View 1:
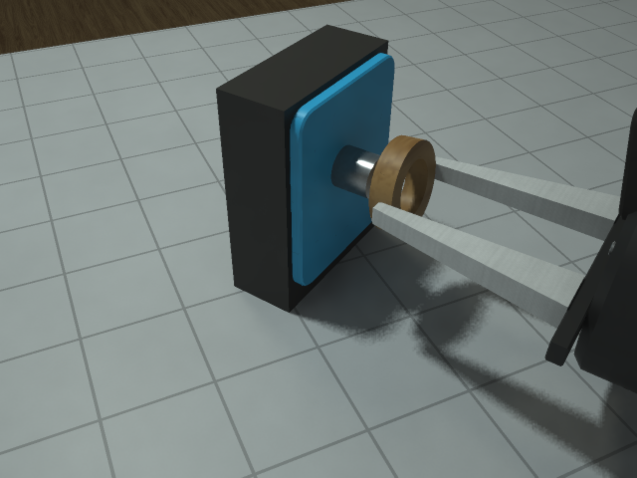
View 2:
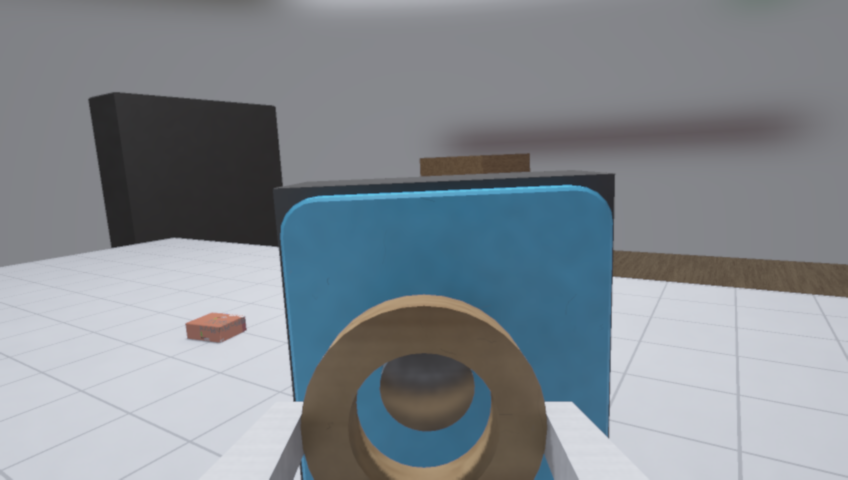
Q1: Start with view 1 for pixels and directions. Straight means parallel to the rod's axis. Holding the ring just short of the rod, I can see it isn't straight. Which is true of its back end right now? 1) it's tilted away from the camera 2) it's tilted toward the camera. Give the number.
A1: 2

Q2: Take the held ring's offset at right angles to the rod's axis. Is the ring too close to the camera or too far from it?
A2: Too close

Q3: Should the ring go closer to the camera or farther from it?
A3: Farther

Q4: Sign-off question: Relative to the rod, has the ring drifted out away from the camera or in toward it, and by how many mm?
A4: In toward the camera, 1 mm

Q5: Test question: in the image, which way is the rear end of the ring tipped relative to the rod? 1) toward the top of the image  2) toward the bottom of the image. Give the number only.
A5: 1
